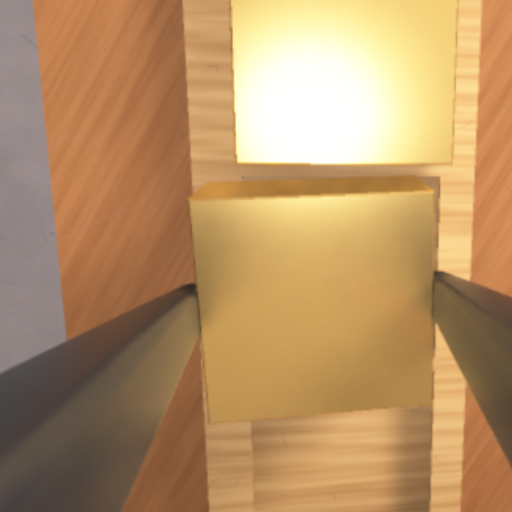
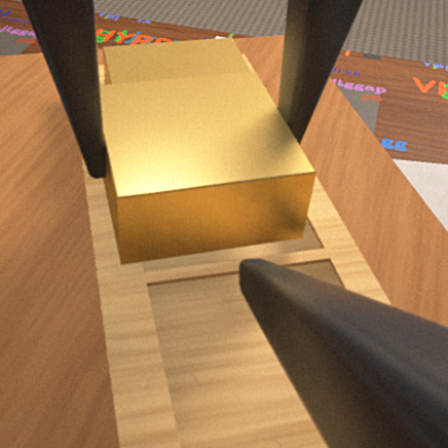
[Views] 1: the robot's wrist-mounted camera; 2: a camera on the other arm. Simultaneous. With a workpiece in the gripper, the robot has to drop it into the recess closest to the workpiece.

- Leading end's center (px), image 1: (317, 275)
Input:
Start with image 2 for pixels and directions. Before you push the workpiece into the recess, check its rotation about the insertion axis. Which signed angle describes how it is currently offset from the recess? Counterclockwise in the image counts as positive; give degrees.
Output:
+2°
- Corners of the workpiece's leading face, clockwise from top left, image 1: (207, 181), (414, 175), (413, 358), (224, 372)
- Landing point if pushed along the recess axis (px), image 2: (192, 203)
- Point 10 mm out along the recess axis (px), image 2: (216, 176)
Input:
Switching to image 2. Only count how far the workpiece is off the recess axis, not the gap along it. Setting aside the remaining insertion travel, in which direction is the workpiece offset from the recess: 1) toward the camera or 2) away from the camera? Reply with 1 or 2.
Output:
1
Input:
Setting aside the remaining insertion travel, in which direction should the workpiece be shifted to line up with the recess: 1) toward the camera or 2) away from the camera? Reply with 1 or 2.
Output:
2
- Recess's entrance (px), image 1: (343, 272)
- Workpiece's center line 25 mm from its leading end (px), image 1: (319, 310)
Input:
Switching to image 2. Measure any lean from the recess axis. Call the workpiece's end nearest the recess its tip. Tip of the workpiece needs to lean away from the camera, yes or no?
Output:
No
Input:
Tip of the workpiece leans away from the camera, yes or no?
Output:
Yes
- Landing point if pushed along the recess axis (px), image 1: (317, 271)
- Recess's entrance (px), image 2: (215, 201)
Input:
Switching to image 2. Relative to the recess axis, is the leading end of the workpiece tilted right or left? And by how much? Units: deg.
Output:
Left, 1°
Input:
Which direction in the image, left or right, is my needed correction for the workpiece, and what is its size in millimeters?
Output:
Right, 7 mm
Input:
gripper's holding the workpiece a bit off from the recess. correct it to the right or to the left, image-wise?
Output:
to the right
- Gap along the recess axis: 5 mm
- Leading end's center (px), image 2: (192, 191)
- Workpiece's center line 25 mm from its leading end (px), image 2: (195, 125)
